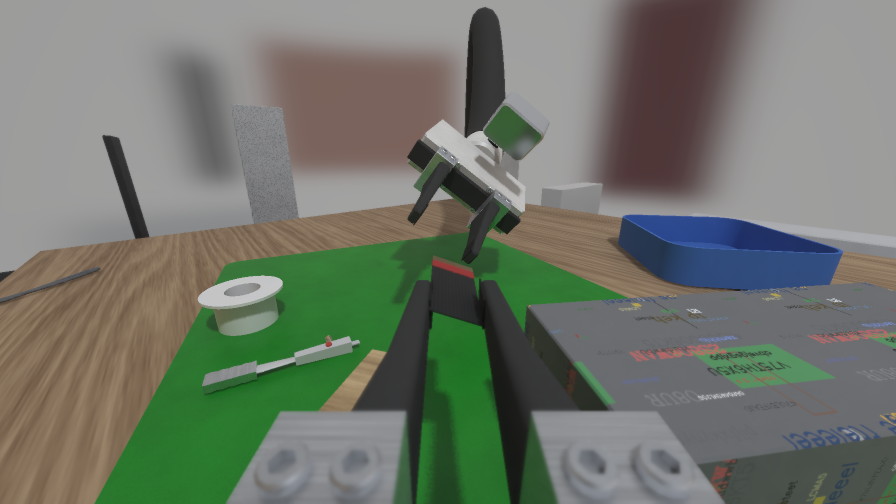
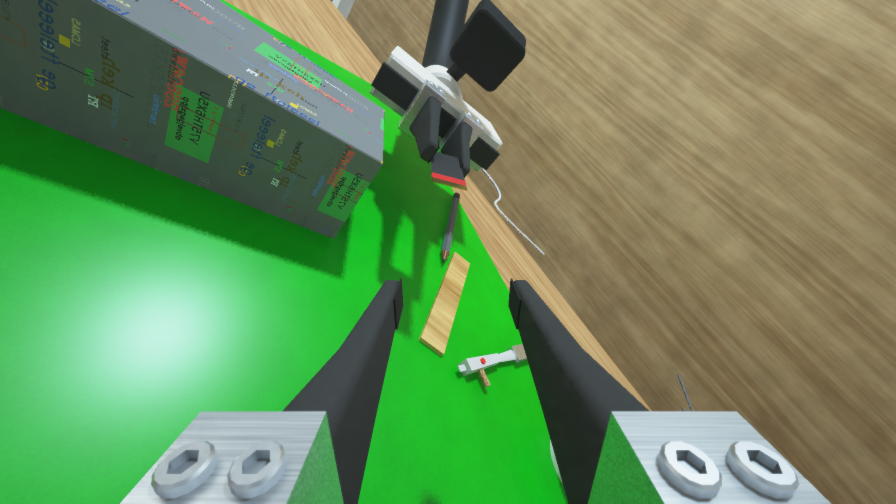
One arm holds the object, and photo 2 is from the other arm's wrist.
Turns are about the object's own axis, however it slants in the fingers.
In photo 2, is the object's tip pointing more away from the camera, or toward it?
Toward
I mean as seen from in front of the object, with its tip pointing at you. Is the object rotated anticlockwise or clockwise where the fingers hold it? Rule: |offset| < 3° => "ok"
Anticlockwise
